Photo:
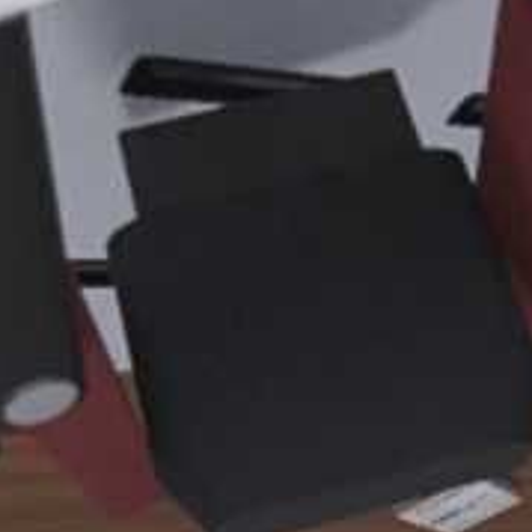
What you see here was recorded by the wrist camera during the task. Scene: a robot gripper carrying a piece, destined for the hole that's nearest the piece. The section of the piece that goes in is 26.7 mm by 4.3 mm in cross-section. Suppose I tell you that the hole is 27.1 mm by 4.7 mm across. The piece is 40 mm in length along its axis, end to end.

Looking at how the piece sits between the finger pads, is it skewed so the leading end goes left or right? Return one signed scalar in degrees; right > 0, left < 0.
+10
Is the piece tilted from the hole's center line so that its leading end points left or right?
Right
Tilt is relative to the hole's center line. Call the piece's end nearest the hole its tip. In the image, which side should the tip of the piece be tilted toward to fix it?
Left
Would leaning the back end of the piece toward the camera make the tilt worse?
Yes
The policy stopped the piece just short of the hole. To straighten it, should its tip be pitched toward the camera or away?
Its tip should be pitched toward the camera.
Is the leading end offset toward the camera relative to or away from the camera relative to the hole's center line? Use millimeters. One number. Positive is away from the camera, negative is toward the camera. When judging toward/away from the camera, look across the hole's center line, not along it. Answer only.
-1.4
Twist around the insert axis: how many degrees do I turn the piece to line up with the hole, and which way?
33°, clockwise
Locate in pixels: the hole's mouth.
[256, 87]
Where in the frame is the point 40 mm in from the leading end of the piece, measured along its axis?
[374, 490]
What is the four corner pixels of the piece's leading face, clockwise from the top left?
[114, 129], [394, 64], [394, 93], [123, 157]
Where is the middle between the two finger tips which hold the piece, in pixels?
[326, 356]
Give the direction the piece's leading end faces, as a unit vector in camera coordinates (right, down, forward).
[-0.28, -0.85, 0.45]
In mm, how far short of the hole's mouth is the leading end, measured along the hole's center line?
3.5 mm
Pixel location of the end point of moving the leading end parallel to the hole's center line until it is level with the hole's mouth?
[246, 82]
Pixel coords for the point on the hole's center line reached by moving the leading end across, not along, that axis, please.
[268, 116]
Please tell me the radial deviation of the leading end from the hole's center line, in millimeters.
1.6 mm
